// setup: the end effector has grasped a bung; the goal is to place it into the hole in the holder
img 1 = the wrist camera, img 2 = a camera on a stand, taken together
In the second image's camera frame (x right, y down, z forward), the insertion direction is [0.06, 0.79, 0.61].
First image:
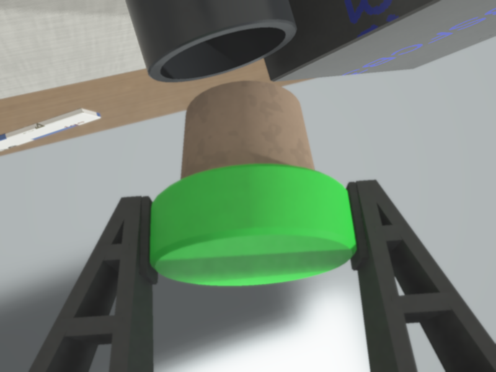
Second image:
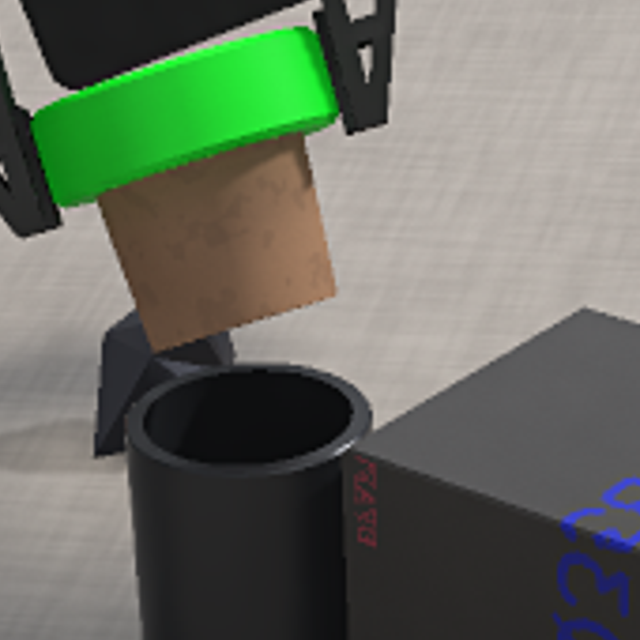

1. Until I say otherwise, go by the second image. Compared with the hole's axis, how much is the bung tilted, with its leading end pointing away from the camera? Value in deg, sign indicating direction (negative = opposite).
-25
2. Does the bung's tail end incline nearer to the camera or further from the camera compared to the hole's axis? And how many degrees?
25° further
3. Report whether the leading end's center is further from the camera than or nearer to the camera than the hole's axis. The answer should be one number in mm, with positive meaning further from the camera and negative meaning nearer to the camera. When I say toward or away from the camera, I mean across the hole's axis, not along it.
-1.0
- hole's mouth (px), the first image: (223, 55)
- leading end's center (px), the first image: (243, 116)
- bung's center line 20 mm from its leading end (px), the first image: (249, 193)
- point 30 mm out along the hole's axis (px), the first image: (260, 177)
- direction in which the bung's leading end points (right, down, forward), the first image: [-0.06, -0.91, 0.40]
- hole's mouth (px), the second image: (247, 416)
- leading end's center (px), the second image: (245, 324)
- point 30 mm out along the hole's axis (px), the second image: (236, 220)
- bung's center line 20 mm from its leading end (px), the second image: (204, 185)
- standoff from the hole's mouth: 14.8 mm
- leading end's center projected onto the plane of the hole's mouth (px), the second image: (251, 419)
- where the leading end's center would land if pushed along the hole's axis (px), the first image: (225, 56)
